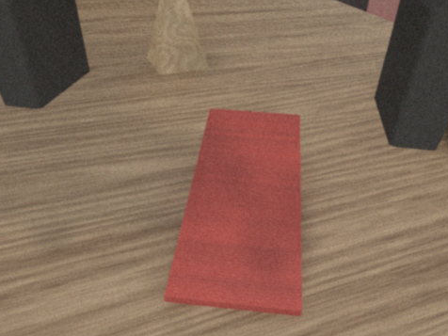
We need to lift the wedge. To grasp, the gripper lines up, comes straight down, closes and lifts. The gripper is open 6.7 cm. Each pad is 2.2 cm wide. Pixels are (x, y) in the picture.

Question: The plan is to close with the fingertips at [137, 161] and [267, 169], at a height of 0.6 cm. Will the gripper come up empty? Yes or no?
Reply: Yes
